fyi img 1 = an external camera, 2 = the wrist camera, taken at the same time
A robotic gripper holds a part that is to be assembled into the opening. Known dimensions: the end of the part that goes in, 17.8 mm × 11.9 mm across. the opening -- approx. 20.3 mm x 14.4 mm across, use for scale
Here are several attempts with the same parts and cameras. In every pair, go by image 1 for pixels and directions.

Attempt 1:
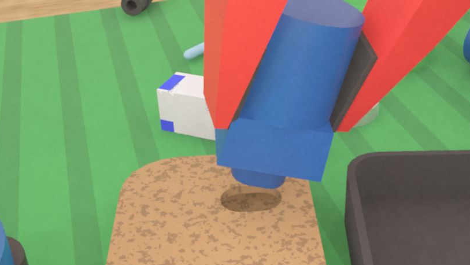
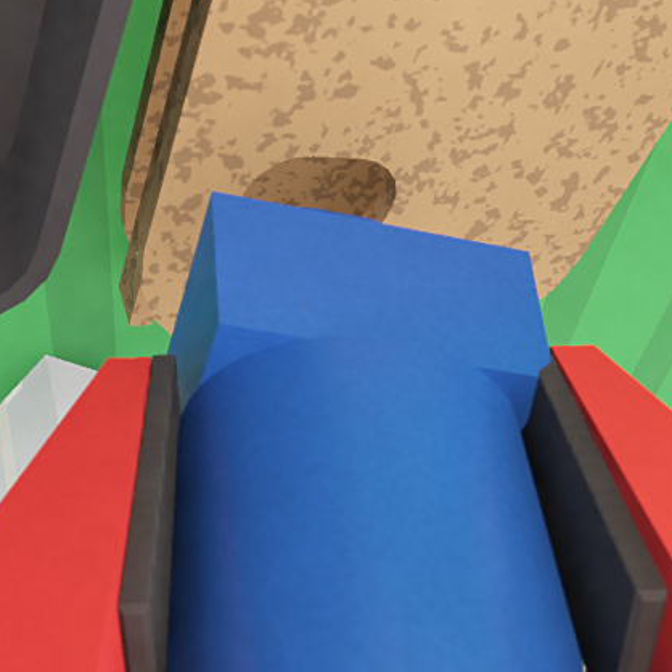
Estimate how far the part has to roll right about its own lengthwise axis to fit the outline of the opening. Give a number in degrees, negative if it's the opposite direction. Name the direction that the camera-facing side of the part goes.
-2
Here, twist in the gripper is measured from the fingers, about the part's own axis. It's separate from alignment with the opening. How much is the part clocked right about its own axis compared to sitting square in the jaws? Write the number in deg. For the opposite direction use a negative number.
-15
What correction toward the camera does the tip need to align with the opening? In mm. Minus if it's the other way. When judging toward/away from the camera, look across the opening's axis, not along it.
-1
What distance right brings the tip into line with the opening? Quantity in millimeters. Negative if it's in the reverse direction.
-2
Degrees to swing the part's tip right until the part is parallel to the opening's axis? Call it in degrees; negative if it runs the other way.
16
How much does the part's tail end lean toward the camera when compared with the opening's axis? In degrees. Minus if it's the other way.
0
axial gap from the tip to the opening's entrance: 9 mm

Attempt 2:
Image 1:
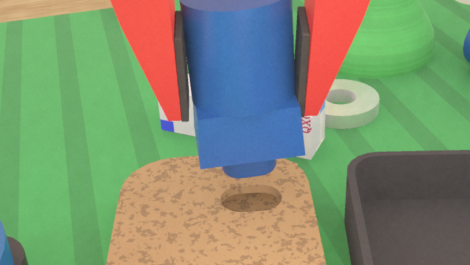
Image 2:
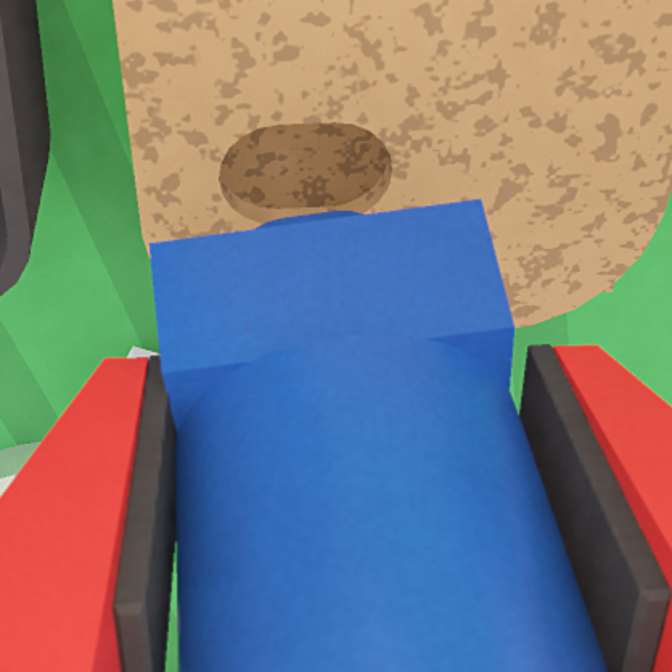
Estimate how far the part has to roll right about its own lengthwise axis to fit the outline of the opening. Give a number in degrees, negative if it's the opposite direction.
-5
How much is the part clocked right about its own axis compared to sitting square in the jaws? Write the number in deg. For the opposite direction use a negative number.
5
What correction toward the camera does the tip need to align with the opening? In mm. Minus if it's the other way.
4
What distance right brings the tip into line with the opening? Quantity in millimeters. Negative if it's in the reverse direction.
0
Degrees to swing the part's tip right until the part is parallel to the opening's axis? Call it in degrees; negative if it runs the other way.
-2
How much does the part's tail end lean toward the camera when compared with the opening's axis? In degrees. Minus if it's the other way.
0
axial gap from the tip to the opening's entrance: 10 mm
